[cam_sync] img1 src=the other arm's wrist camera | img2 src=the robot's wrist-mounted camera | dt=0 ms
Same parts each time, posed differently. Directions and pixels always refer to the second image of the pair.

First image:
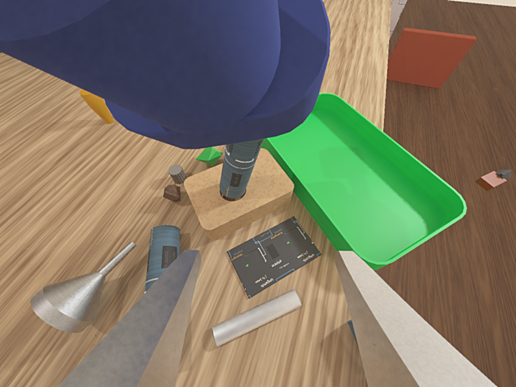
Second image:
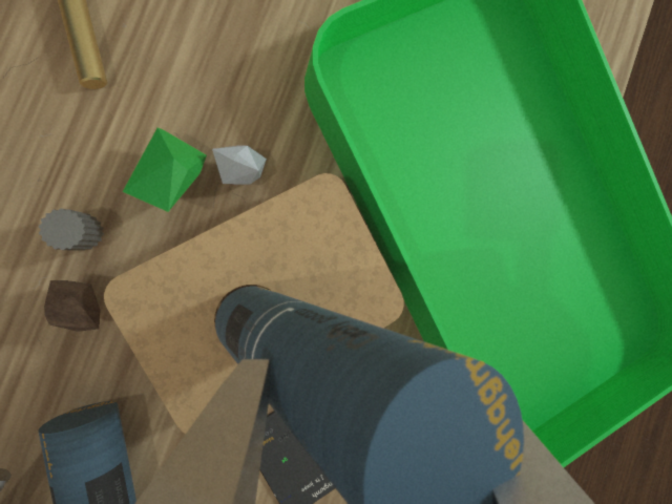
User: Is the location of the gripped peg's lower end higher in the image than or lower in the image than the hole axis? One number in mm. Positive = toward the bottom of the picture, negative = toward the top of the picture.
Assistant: 0

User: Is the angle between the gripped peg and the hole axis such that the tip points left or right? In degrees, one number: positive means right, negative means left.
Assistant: -14

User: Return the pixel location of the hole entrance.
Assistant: (250, 319)

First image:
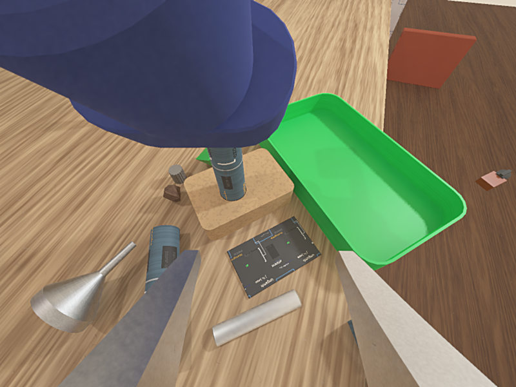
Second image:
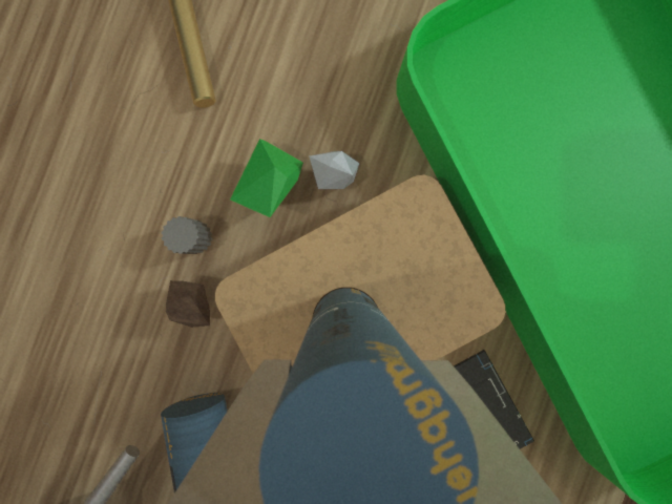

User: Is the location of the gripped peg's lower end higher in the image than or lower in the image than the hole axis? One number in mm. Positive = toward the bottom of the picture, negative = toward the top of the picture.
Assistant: 0

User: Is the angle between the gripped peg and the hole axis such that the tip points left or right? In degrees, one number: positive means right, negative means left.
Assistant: 0

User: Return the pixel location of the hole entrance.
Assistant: (346, 321)

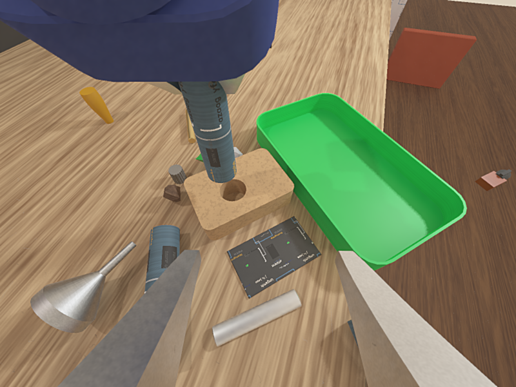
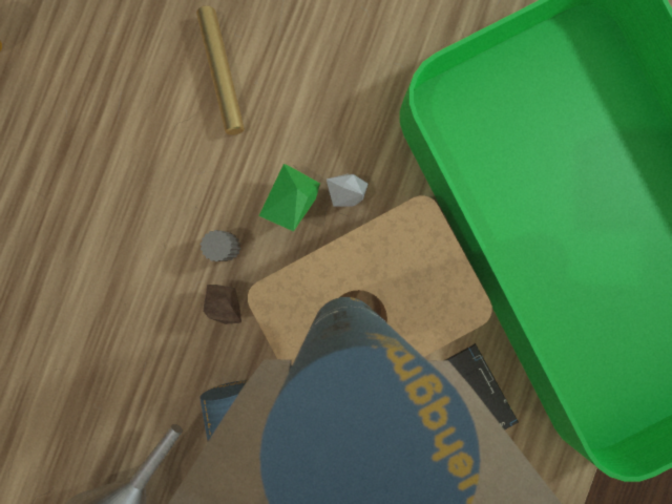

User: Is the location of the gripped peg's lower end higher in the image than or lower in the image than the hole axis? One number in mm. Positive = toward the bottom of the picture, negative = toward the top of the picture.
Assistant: 0

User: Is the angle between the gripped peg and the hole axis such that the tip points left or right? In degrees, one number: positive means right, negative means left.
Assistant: 0

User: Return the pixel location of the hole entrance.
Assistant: (358, 319)
